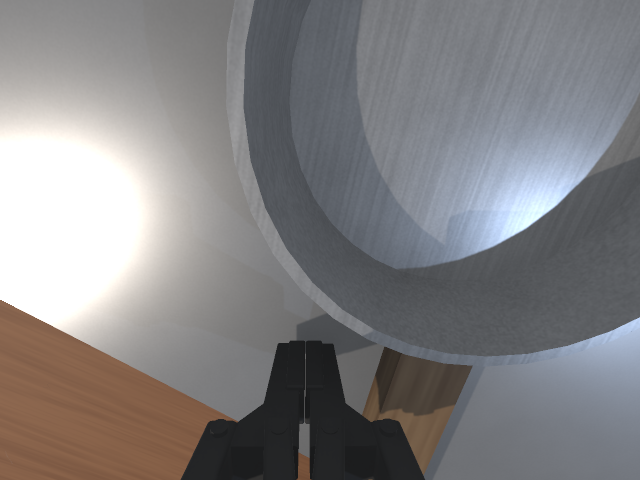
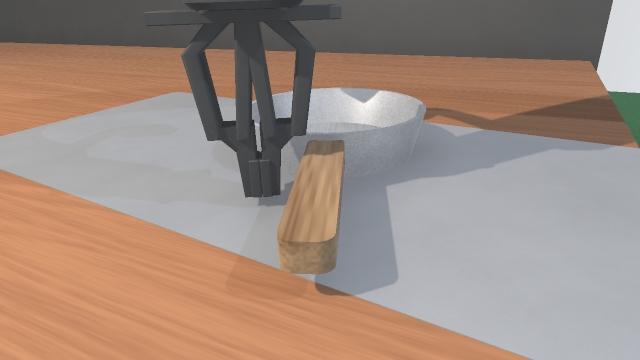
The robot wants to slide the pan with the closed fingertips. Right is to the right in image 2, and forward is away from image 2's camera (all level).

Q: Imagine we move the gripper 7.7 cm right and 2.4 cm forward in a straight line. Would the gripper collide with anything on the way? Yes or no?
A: Yes
